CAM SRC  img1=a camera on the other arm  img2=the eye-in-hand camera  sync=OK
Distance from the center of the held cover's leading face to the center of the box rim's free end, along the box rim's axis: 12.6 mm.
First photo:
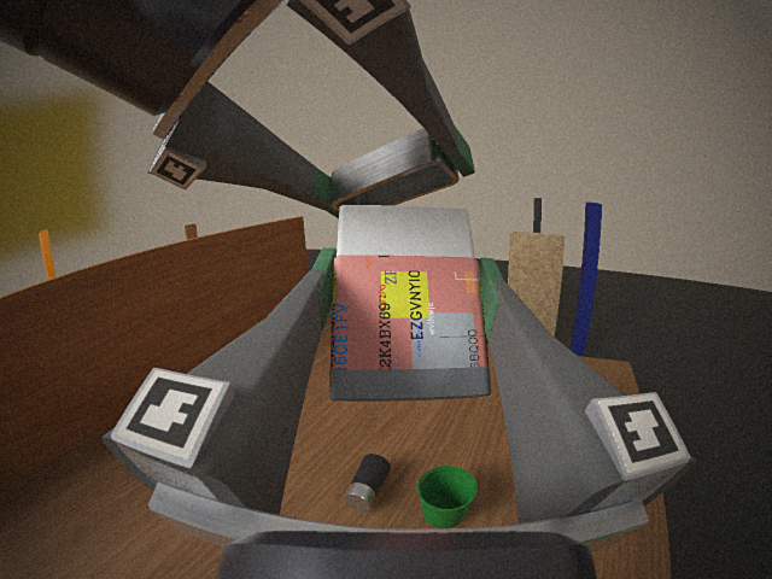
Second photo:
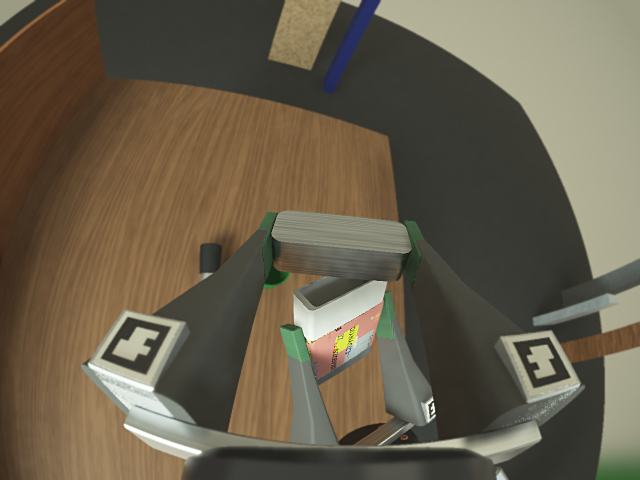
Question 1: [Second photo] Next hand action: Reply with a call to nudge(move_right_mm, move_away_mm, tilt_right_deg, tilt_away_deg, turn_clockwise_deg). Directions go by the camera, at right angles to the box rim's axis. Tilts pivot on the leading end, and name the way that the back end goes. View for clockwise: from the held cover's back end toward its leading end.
nudge(4.0, 1.8, -3, 7, -39)

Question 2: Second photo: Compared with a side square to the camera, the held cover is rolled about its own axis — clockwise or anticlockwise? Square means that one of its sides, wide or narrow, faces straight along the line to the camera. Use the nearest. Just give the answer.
Anticlockwise

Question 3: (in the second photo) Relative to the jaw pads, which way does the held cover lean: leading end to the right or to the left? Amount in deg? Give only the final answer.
Left, 3°

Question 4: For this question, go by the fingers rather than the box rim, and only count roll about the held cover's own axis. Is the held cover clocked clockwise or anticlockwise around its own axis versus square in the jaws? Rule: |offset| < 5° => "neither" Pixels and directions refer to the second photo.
neither

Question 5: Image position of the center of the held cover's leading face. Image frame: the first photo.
(392, 193)

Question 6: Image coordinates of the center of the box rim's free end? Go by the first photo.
(403, 217)

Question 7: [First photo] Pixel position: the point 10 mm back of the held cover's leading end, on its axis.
(390, 172)

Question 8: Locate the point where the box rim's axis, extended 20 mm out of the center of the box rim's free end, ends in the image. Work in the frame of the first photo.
(401, 177)

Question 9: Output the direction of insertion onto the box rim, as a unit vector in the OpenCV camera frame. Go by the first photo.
[0.01, 0.94, -0.35]

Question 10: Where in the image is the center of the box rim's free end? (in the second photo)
(345, 280)

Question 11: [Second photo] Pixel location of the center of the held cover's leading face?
(338, 260)

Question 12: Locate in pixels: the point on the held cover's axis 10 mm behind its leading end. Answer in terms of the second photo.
(341, 242)

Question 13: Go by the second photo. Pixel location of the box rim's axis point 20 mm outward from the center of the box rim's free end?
(349, 244)

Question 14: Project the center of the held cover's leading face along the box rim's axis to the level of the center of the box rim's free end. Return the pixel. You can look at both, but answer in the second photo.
(336, 282)

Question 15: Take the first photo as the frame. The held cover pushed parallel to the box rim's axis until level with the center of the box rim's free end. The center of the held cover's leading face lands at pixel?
(392, 218)

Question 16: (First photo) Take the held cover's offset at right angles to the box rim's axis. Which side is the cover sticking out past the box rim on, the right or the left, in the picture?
left

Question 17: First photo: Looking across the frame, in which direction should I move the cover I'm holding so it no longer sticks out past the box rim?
To the right.
